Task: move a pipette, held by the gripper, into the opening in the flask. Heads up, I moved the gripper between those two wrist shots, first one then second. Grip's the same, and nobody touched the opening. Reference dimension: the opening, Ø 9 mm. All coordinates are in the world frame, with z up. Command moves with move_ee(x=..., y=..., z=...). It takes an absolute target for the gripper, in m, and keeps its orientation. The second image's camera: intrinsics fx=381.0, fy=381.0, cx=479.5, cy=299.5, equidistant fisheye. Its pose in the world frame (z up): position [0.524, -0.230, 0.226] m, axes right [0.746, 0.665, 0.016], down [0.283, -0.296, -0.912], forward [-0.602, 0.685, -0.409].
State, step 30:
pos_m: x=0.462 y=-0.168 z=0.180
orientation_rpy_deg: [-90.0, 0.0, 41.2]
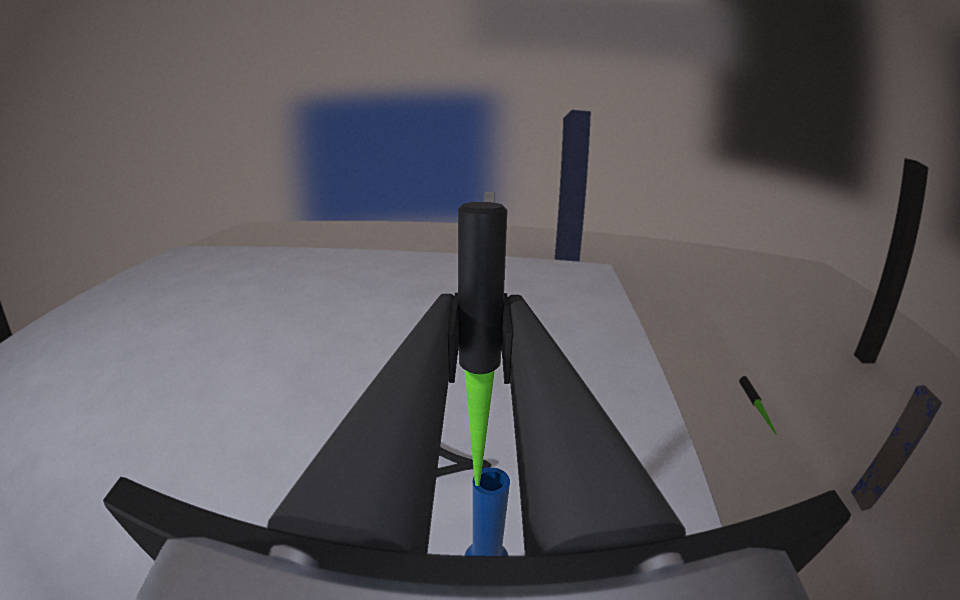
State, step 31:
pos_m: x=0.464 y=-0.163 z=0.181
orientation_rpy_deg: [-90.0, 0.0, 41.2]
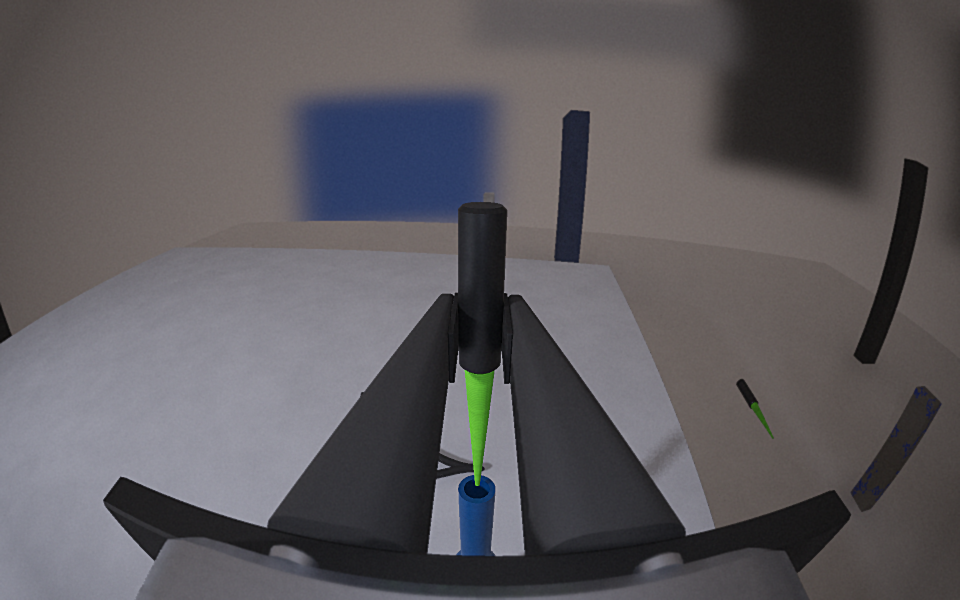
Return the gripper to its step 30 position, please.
move_ee(x=0.462, y=-0.168, z=0.180)

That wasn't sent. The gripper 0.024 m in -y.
move_ee(x=0.464, y=-0.187, z=0.181)

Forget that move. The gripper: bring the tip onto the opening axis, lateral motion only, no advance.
move_ee(x=0.464, y=-0.164, z=0.181)
